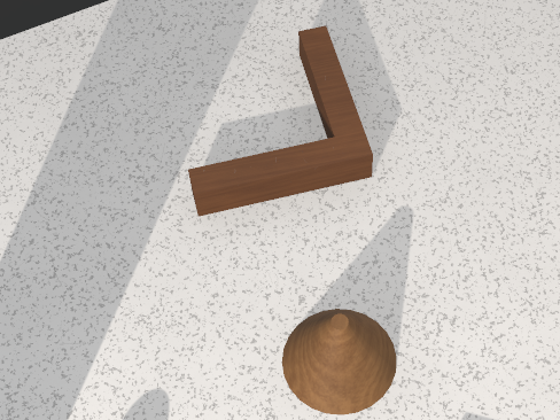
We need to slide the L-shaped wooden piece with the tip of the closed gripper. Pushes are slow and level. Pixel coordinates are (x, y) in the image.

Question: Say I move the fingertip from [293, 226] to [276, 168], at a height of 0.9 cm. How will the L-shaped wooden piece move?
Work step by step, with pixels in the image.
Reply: In the image, it goes mostly up.
The center of mass is at [304, 135].
The push's line passes left of the center of mass.
Pushing up, left of the center of mass, turns it clockwise.
Answer: It slides, and turns clockwise by about 10° (seen from above).
